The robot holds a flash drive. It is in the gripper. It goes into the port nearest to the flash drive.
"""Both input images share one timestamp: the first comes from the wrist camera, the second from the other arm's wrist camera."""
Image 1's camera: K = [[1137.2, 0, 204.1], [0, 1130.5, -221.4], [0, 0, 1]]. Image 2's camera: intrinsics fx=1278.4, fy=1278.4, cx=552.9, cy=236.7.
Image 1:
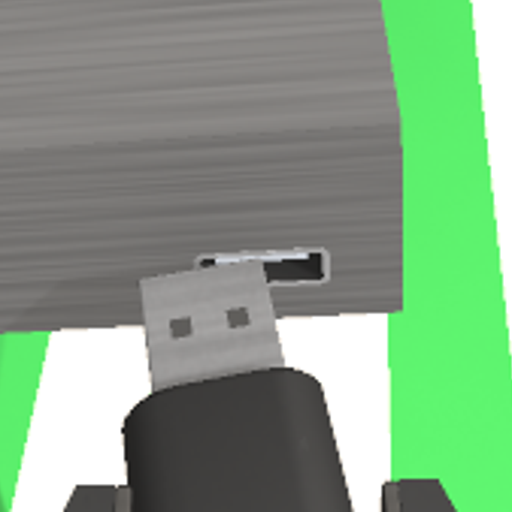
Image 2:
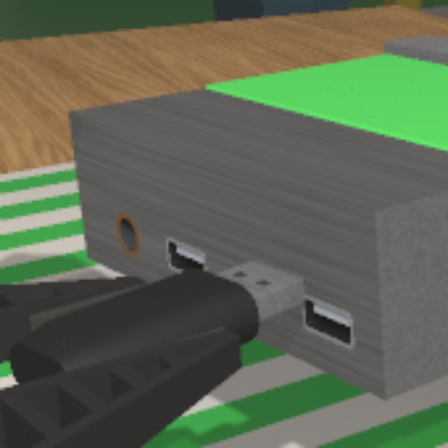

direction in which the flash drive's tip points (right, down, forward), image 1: [-0.16, -0.55, 0.82]
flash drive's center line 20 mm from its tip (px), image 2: (181, 320)

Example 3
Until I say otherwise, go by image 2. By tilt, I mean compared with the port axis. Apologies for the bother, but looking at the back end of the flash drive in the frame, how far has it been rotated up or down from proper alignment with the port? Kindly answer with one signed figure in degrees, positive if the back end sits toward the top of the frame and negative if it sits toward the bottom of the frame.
-4.2°

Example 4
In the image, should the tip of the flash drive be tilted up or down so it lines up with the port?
down
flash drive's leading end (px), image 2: (278, 281)

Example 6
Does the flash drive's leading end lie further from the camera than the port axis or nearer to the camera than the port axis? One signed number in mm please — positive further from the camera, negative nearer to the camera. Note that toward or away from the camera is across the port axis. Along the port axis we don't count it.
2.2

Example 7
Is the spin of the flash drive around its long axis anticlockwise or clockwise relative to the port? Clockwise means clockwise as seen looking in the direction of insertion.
clockwise
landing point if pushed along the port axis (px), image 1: (200, 232)

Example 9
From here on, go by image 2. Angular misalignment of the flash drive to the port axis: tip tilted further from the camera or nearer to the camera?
further

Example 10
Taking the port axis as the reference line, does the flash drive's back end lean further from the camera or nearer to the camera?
nearer
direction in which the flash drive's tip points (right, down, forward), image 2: [0.57, -0.27, 0.78]
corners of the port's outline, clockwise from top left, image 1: (199, 258), (321, 251), (323, 279), (204, 286)
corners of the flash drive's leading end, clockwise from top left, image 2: (252, 259), (304, 277), (305, 303), (253, 284)
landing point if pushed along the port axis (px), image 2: (304, 273)
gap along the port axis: 5.1 mm
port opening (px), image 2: (327, 321)
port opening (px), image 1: (262, 269)
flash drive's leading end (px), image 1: (200, 279)
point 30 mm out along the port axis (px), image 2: (162, 377)
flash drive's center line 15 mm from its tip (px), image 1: (228, 439)

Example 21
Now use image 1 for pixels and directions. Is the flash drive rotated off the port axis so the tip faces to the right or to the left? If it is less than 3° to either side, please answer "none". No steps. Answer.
left

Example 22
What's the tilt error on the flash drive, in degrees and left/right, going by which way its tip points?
9.5° left

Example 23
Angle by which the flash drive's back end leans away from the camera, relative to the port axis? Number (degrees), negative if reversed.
-0.5
